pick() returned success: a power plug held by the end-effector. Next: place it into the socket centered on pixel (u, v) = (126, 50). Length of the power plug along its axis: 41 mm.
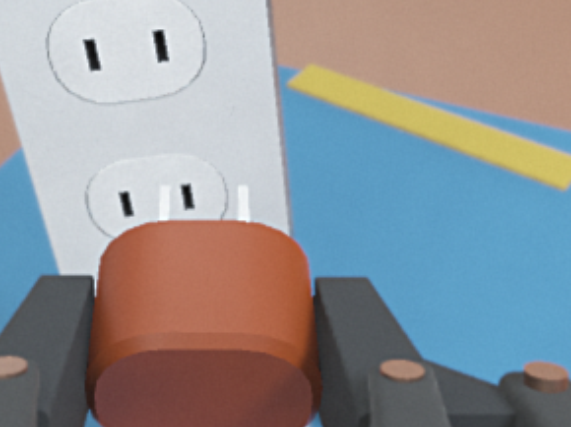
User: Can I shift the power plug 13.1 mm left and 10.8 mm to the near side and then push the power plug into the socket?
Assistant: No. Swing the power plug's back end 3° right and 2° to the near side, pivoting on its leading end. Twist it 7° counterclockwise, as seen from its back end. Then make that move, and push it straight in.
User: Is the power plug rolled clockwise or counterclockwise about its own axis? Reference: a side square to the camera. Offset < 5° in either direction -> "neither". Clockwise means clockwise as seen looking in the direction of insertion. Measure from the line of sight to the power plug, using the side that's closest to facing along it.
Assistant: neither
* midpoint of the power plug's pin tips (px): (204, 198)
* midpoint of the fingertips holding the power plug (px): (203, 331)
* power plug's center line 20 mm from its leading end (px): (203, 289)
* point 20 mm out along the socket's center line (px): (124, 114)
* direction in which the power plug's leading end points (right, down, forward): [0.02, -0.62, 0.78]
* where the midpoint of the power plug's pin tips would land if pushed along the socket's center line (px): (197, 97)
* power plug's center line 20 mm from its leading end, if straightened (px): (209, 285)
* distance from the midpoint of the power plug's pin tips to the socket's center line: 17.0 mm
